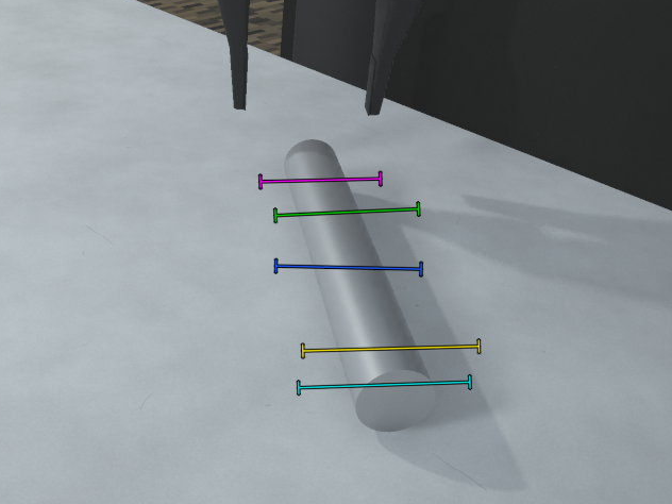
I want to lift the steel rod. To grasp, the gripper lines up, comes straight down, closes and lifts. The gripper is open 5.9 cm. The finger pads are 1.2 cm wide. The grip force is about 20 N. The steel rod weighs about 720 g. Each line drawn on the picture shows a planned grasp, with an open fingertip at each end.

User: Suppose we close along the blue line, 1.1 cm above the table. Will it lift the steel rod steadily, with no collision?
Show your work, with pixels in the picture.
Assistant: Open fingertips: (276, 266) and (421, 269)
Way in: clear.
The fingers overlap it by 1.5 cm from their tips.
Width at the pads: 2.7 cm
Once gripped, the pads press on it head-on.
Weight: about 720 g
Center of mass: (344, 258), 0.4 cm horizontally from the middle of where it's gripped
The pads can hold that.
Answer: Yes
